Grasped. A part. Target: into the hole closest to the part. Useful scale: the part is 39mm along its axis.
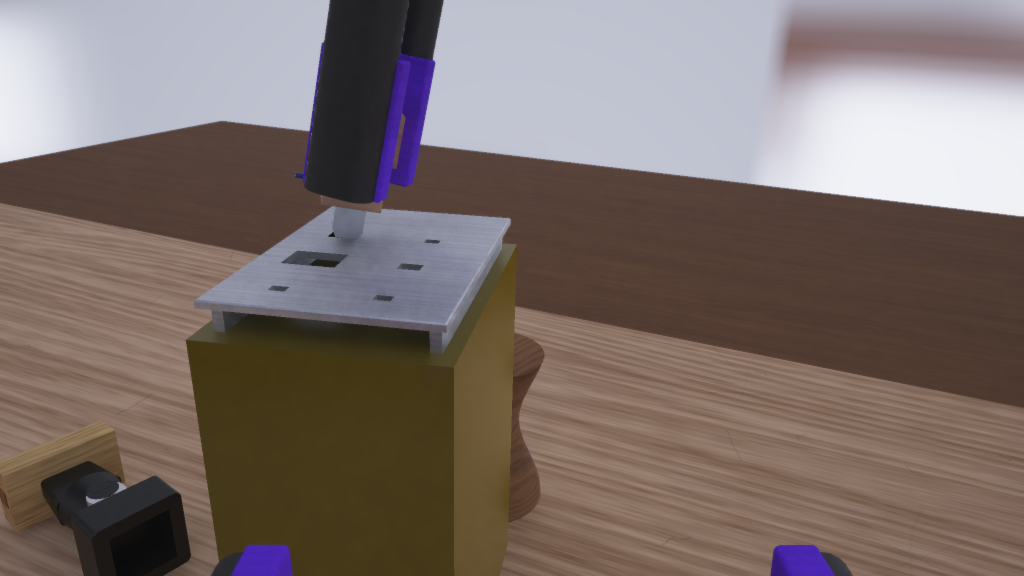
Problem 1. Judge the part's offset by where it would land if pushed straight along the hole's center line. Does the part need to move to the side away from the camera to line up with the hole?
Yes
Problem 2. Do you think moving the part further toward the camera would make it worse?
Yes
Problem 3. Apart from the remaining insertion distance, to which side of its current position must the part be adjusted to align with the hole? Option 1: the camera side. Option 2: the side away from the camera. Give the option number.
2
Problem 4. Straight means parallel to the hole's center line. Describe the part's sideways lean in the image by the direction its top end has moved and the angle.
Right, 12°
